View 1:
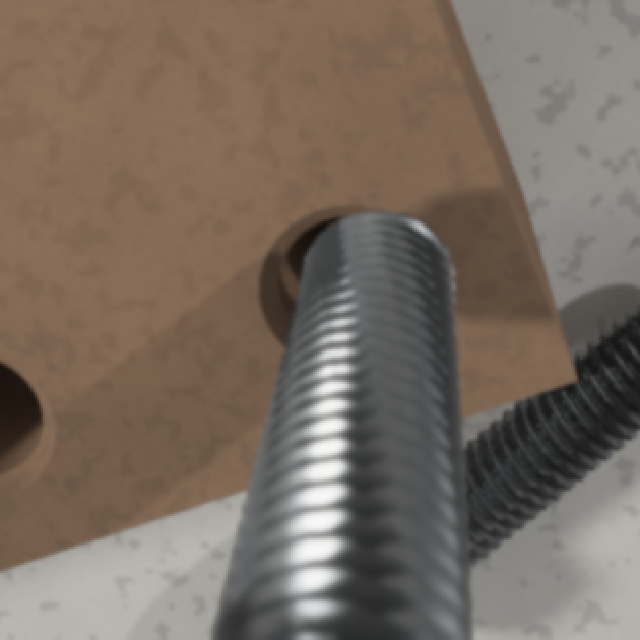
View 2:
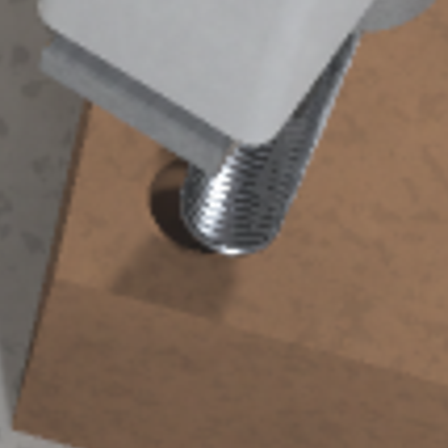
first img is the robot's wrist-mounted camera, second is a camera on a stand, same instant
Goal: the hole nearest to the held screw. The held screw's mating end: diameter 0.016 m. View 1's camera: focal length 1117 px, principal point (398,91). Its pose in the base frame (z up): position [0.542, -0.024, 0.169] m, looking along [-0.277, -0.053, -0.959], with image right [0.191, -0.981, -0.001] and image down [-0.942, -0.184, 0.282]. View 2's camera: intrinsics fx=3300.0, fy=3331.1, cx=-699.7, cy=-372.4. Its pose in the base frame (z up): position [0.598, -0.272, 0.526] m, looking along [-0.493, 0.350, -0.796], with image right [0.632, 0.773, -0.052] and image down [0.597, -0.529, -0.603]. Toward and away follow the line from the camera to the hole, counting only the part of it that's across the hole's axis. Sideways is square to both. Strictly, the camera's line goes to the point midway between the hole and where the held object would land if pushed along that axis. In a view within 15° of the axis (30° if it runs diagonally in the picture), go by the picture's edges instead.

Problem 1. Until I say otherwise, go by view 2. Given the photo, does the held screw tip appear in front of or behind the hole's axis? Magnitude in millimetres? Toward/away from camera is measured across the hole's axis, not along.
4.3 mm in front
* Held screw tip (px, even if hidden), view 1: (378,277)
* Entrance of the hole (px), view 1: (351,291)
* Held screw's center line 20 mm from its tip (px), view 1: (368,379)
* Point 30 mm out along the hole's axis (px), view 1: (336,452)
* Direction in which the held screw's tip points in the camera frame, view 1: [0.03, -0.28, 0.96]
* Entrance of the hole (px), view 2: (204,198)
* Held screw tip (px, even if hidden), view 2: (229,210)
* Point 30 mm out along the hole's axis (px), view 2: (237,103)
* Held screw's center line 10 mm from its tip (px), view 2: (242,178)
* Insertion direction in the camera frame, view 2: [0.05, 0.60, 0.80]
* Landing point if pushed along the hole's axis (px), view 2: (222,231)
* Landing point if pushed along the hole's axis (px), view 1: (380,249)
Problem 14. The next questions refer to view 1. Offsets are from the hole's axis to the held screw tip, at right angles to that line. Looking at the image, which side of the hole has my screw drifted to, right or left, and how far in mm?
Right, 2.9 mm
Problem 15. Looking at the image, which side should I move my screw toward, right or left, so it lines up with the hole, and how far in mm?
Left, 2.9 mm
